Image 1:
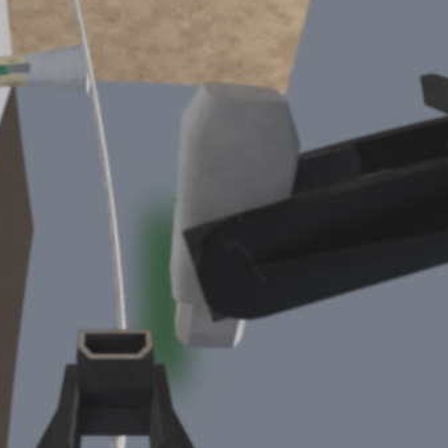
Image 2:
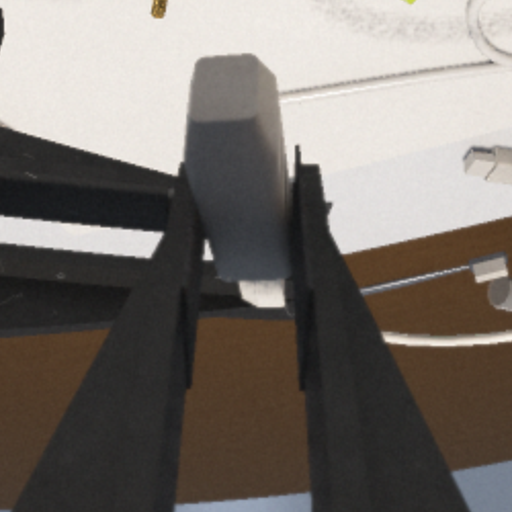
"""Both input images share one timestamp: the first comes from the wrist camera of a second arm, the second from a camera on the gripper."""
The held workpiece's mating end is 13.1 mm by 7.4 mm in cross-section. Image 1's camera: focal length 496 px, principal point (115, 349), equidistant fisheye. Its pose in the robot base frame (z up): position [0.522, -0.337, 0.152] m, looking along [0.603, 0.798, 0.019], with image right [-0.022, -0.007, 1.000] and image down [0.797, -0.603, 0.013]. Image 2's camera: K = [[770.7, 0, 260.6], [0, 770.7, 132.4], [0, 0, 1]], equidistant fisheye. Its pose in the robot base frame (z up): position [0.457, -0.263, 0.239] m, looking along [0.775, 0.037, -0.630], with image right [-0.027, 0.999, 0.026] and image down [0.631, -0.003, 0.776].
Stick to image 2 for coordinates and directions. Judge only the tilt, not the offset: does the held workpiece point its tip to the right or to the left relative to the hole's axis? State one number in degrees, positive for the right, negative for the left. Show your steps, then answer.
Tip at (264, 275)
30 mm back along its center line: (243, 175)
If it were straight, that would be at (270, 174)
The difference has a component of 26.7 px to the left
At about 6.77 px/mm, that's 26.7 / 6.77 = 3.9 mm
Its rear end leans asin(3.9 / 30) = 7° that way, so its tip points to the right
So: 7
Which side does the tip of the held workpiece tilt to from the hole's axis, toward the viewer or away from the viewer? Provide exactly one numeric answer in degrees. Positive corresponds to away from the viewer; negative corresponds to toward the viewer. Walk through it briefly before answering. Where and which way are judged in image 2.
If it were straight, the held workpiece would be seen about 30° from end-on
It's seen about 30° from end-on
Its rear end leans 30 - 30 = 0°
So: 0
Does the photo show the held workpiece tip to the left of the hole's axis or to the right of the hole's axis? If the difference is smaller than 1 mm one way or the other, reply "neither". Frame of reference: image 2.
left
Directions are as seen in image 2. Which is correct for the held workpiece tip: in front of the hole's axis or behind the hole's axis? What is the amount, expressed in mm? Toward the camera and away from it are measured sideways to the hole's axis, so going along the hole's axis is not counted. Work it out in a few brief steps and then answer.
Image 2: tip at (264, 275), hole at (290, 210)
Image 1: tip at (208, 335), hole at (115, 343)
Let g be the gap along the axis, d the offset away from image 2's camera, and s the offset to the right in image 2
s ≈ -4.0 mm
In image 2 it looks -12.2 mm out along the axis: 0.57 g + 0.82 d + 0.02 s = -12.2
In image 1 it looks 1.6 mm out along the axis: 0.8 g + 0.06 d + 0.59 s = 1.6
Solving: g = 6.4 mm, d = -19.2 mm
So: 19.2 mm in front
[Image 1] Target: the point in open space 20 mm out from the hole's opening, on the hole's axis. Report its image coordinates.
(115, 260)
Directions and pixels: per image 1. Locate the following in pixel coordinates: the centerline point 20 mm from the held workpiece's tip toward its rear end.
(222, 252)
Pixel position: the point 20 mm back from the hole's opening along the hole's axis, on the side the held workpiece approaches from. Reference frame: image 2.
(297, 146)
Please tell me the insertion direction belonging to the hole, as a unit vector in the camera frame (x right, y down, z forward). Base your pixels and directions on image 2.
[-0.03, 0.65, 0.76]
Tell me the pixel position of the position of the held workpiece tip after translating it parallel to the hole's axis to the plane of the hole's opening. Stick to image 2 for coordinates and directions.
(263, 292)
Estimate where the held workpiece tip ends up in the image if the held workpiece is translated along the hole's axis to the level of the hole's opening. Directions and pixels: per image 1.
(204, 360)
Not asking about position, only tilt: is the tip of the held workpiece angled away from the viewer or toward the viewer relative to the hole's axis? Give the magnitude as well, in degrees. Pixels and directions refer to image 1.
8 degrees away
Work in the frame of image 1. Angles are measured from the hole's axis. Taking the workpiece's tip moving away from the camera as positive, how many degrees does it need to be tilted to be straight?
-8°
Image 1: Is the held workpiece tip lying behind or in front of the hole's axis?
in front
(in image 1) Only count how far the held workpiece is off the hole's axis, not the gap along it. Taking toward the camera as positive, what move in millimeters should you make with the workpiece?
-3.8 mm
